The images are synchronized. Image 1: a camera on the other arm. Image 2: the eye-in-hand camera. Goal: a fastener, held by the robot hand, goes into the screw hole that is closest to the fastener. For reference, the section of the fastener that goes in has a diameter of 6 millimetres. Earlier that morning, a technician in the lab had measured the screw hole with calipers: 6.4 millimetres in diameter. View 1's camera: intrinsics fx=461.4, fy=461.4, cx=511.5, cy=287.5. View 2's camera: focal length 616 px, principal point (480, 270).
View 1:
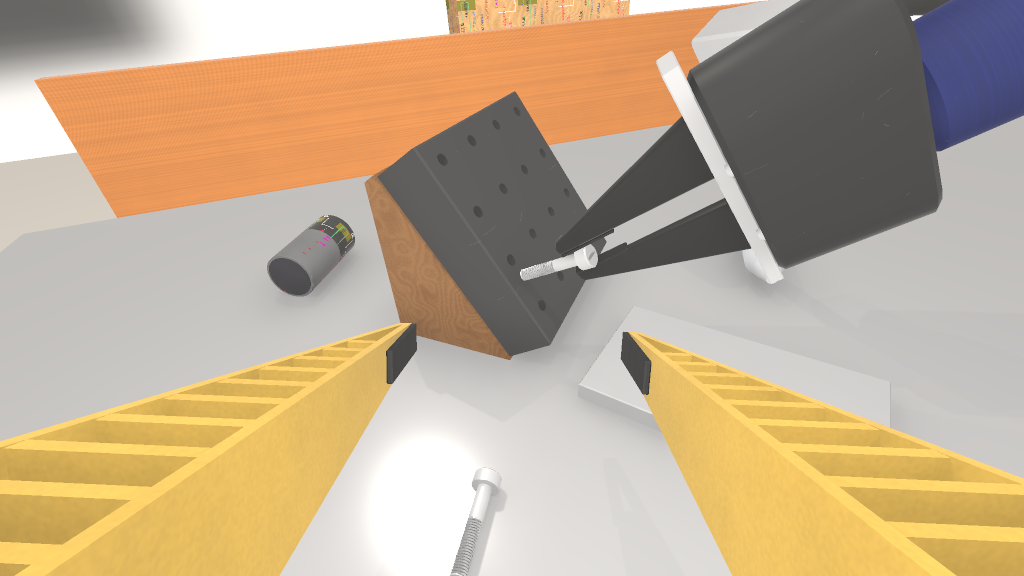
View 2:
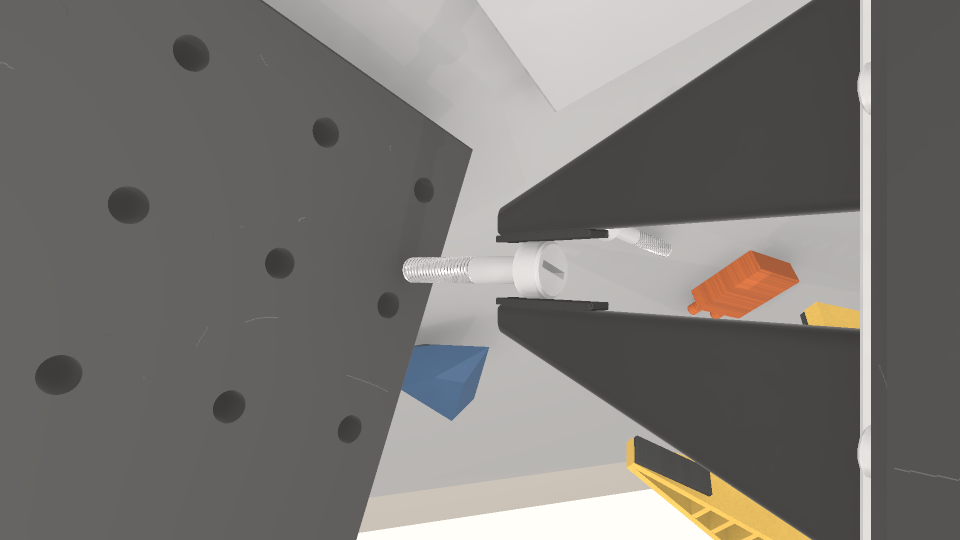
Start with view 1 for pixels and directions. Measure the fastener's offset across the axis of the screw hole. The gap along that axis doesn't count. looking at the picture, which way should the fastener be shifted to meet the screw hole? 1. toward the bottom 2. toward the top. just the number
2
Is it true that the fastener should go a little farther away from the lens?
No
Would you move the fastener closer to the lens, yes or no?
Yes
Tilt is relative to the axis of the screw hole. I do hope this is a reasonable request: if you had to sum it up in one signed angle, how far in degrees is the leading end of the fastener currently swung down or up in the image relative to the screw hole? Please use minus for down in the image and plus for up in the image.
+5°
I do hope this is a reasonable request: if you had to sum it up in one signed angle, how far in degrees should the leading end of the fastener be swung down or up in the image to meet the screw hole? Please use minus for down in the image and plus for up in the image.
-5°
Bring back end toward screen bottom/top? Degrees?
Toward screen top, 5°
